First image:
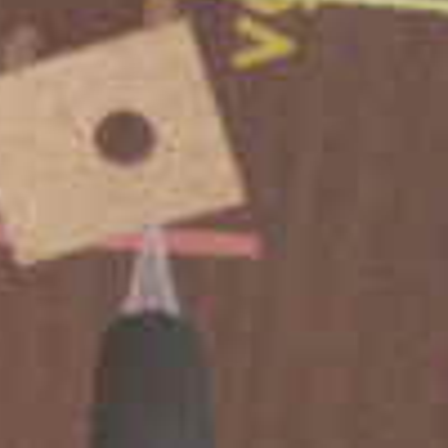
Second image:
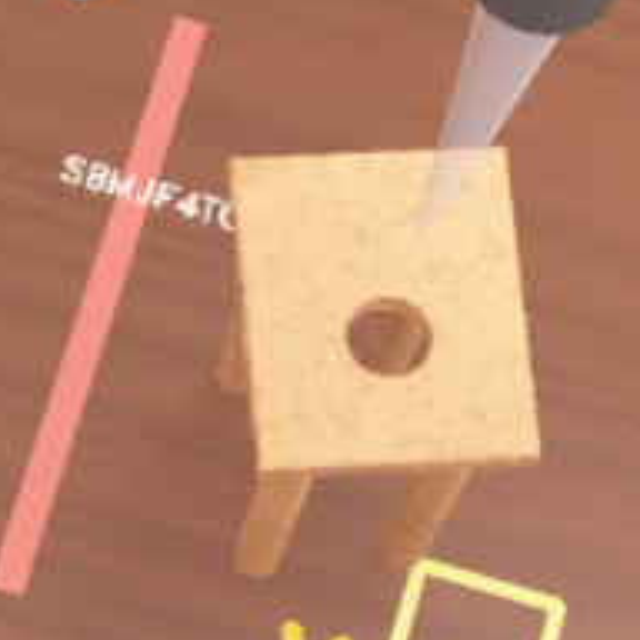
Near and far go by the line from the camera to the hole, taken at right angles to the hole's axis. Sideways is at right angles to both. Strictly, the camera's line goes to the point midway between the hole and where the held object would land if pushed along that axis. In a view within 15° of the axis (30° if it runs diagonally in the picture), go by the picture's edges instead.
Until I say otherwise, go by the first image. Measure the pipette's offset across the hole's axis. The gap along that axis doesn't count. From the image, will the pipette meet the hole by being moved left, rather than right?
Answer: Yes
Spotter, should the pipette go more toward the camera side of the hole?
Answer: Yes
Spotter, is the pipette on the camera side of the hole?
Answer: No
